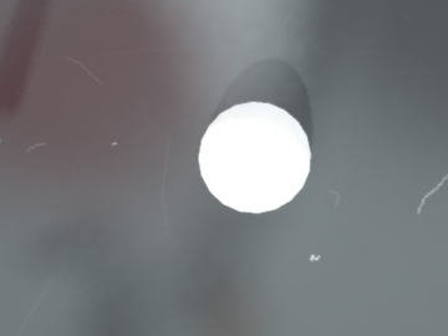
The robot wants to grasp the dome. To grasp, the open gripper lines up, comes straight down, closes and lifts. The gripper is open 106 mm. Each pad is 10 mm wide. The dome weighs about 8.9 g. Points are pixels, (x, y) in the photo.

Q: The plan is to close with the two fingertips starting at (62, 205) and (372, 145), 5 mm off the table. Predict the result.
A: It's held firmly, and lifts cleanly.
